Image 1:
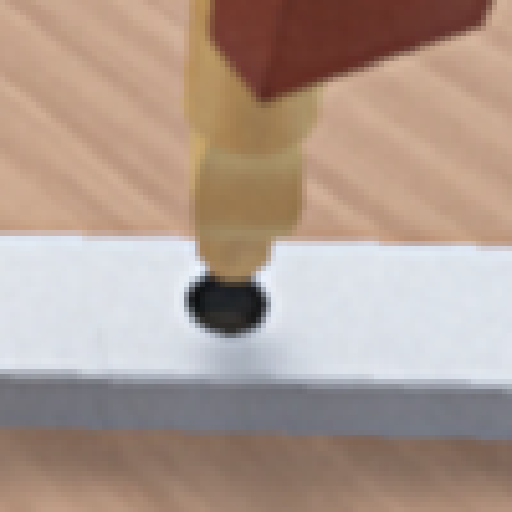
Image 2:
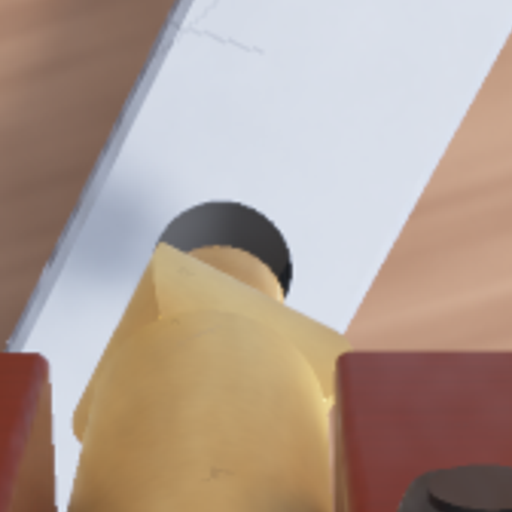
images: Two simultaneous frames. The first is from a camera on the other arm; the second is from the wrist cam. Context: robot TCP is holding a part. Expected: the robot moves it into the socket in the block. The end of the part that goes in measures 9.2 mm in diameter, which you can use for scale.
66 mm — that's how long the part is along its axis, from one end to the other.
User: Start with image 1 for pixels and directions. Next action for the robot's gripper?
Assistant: It's lined up and straight, so guide it straight in.
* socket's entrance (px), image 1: [227, 302]
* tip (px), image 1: [233, 249]
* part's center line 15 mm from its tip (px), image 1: [244, 159]
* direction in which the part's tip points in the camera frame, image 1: [-0.01, 0.66, 0.75]
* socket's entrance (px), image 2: [221, 270]
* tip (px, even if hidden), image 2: [218, 309]
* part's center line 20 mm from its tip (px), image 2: [210, 407]
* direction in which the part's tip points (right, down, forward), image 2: [0.00, -0.43, 0.90]
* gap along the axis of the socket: 10 mm
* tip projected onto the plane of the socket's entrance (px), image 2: [221, 269]
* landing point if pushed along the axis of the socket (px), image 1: [226, 302]
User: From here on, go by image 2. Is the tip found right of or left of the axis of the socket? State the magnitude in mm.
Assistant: 0 mm
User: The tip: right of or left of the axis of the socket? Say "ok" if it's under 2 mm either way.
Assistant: ok
